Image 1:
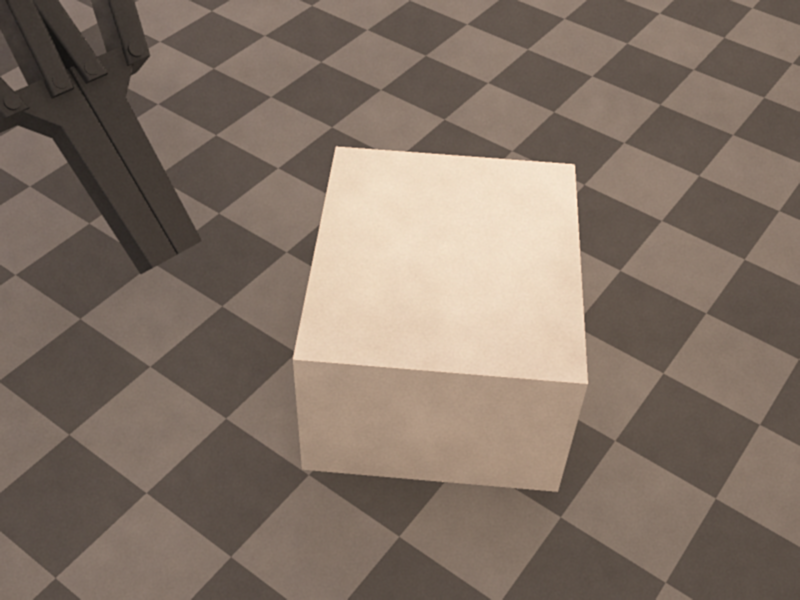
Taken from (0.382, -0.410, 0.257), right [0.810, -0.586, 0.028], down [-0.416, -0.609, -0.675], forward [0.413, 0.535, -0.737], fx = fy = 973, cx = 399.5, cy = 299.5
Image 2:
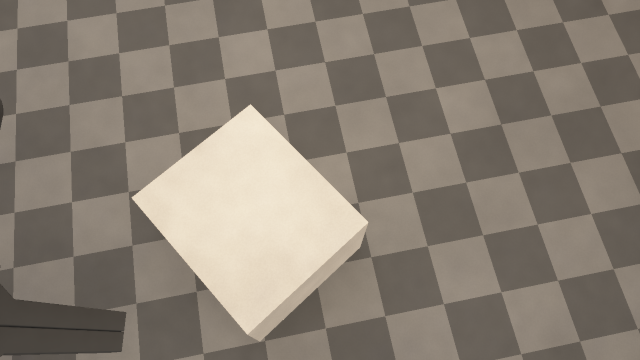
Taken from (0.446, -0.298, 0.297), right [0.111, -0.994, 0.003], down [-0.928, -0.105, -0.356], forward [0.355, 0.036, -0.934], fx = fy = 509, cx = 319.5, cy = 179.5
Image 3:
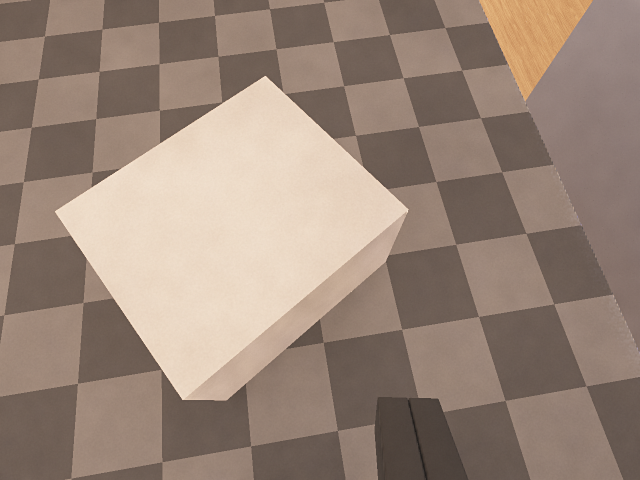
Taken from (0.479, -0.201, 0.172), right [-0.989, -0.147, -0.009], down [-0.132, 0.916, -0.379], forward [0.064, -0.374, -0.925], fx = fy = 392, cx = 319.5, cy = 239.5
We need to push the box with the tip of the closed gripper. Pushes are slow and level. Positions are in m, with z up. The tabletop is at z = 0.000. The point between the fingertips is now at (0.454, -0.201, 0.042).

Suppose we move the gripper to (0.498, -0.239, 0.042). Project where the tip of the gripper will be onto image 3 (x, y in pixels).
(286, 274)

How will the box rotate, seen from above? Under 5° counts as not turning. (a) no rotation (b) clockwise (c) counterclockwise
a

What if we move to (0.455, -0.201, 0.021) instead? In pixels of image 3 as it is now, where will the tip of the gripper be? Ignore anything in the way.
(390, 410)

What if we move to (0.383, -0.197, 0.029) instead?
(619, 463)

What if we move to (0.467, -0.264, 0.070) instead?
(394, 183)

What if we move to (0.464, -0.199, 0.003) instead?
(361, 411)
